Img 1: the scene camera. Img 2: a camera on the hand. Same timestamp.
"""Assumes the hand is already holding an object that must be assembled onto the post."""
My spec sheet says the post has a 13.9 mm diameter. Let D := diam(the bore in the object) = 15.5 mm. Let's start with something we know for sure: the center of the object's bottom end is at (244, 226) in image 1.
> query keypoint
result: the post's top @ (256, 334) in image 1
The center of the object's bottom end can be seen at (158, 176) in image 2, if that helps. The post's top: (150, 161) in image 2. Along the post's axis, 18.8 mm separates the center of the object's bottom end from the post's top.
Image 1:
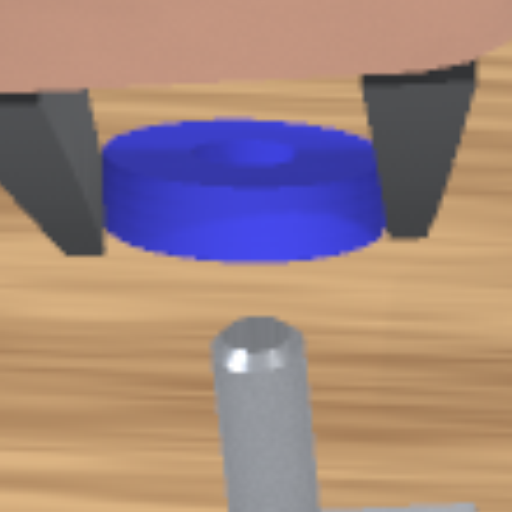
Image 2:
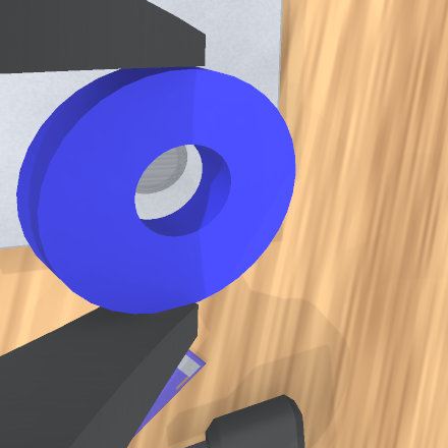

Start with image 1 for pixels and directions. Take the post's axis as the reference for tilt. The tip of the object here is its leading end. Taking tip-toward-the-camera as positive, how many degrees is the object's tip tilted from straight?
17 degrees

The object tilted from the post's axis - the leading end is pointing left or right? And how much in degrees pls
Left, 6°
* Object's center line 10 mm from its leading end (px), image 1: (245, 159)
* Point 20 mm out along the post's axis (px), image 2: (158, 177)
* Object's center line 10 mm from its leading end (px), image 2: (183, 189)
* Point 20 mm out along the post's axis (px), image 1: (244, 218)
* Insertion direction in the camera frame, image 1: [0.02, 0.78, 0.63]
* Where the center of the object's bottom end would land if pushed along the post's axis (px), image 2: (149, 160)
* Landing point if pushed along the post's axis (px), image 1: (255, 334)

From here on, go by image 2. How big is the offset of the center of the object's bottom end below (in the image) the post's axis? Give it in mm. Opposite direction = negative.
-0.1
